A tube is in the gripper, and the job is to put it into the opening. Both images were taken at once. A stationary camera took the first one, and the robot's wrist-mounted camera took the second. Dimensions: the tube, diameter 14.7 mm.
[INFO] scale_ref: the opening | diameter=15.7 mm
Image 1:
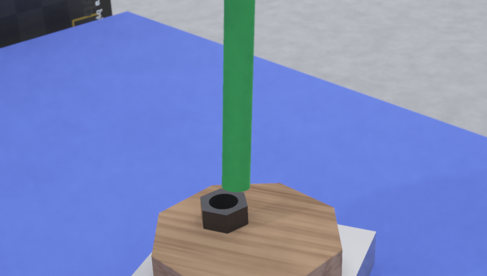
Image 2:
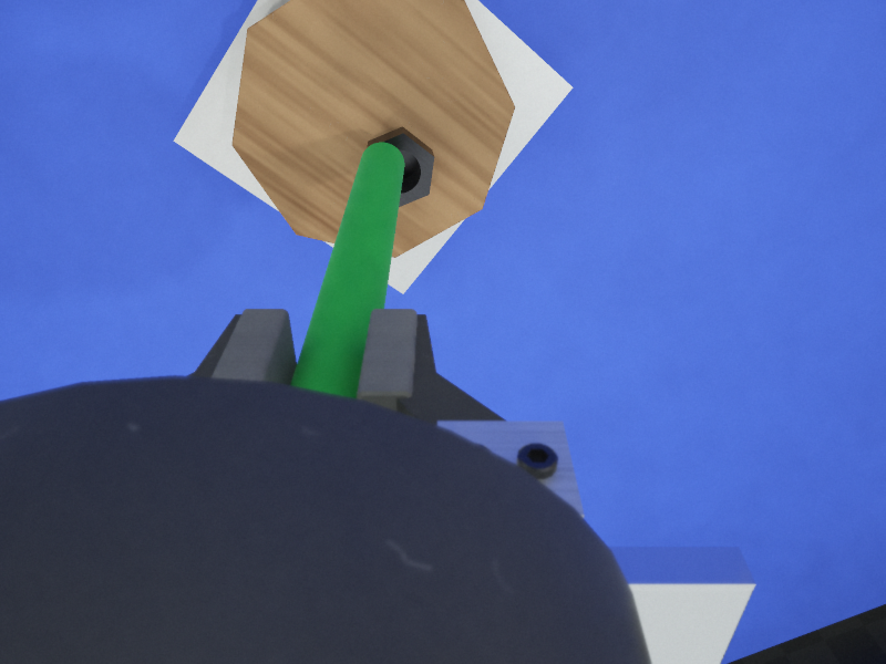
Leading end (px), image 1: (235, 186)
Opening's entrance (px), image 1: (223, 201)
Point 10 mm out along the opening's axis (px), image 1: (222, 185)
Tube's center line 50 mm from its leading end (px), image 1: (237, 93)
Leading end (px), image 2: (382, 163)
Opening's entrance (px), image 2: (399, 172)
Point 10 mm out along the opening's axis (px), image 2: (399, 179)
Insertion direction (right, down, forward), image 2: [-0.09, -0.48, 0.87]
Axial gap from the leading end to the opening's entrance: 11 mm
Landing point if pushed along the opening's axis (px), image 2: (382, 155)
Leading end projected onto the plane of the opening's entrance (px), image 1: (236, 205)
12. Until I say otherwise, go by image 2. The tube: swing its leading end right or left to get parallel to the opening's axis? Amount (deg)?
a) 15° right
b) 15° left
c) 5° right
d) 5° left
d
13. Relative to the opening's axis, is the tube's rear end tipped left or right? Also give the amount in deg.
Left, 5°
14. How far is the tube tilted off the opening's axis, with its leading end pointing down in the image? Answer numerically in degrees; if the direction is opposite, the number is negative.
-5
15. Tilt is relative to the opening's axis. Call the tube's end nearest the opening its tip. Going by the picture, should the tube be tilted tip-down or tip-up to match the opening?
tip-down
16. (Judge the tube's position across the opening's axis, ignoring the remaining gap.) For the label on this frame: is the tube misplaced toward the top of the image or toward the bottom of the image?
Top
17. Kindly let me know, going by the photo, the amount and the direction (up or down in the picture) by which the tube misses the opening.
Up, 6 mm
